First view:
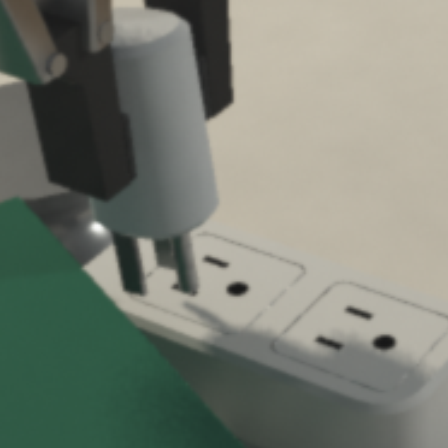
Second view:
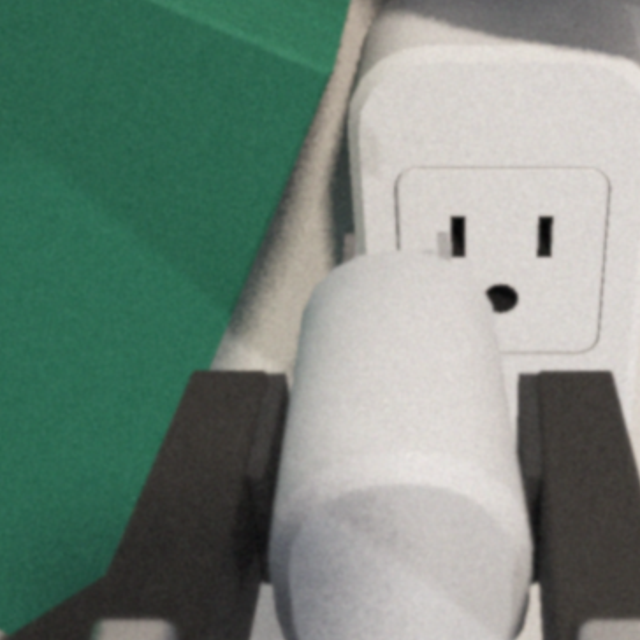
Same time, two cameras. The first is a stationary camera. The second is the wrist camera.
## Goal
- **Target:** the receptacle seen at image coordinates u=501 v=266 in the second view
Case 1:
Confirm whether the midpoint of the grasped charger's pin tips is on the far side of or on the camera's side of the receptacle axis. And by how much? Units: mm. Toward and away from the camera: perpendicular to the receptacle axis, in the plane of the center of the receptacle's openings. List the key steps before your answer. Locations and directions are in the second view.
The second view: tip at (398, 284), receptacle at (501, 266)
The first view: tip at (169, 285), receptacle at (217, 281)
Let g be the gap along the axis, d the offset away from the second view's camera, and s the offset to the right in the second view
s ≈ -14.8 mm
In the second view it looks 2.2 mm out along the axis: 0.54 g + 0.84 d + 0.07 s = 2.2
In the first view it looks 0.5 mm out along the axis: 0.8 g - 0.4 d + 0.44 s = 0.5
Solving: g = 8.1 mm, d = -1.3 mm
Final answer: Camera's side, 1.3 mm
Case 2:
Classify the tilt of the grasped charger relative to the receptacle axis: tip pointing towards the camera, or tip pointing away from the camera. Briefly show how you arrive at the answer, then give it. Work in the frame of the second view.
If it were straight, the grasped charger would be seen about 34° from end-on
It's seen about 27° from end-on
Its back end leans 34 - 27 = 7° towards the camera, so its tip points away from the camera
Final answer: Away
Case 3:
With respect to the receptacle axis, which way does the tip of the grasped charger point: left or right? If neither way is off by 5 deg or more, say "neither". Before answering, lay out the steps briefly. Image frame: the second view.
Tip at (398, 284)
50 mm back along its center line: (401, 497)
If it were straight, that would be at (373, 541)
The difference has a component of 27.8 px right
At about 9.42 px/mm, that's 27.8 / 9.42 = 3.0 mm
Its back end leans asin(3.0 / 50) = 3° that way, so its tip points left
Final answer: neither
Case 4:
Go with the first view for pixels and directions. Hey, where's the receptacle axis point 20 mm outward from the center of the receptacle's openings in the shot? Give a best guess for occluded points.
(209, 213)
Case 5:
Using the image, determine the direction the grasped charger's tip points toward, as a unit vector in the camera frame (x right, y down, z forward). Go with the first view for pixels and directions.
[0.12, 0.89, 0.44]
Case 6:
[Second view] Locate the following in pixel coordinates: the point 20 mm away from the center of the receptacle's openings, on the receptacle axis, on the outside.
(503, 346)
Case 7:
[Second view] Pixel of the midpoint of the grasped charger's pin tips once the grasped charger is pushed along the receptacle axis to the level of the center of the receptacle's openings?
(401, 254)
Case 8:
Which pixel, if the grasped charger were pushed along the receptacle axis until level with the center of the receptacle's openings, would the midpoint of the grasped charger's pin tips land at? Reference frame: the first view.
(173, 312)
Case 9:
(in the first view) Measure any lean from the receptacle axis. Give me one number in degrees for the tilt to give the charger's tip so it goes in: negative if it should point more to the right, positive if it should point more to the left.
+3°
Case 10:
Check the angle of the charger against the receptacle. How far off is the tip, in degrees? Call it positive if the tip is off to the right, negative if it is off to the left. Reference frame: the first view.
+3°
